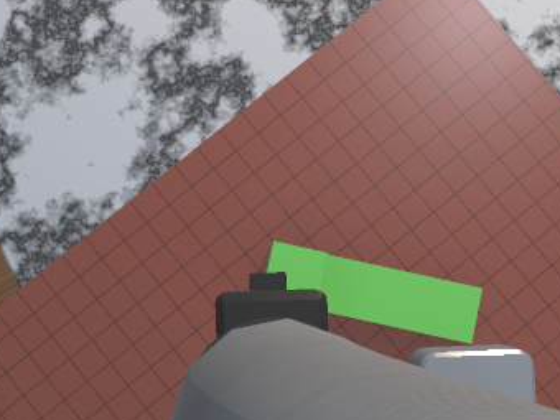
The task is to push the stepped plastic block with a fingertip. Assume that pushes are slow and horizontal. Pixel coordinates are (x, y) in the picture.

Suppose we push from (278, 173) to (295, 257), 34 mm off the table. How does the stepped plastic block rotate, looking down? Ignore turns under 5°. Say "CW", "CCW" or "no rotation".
CCW
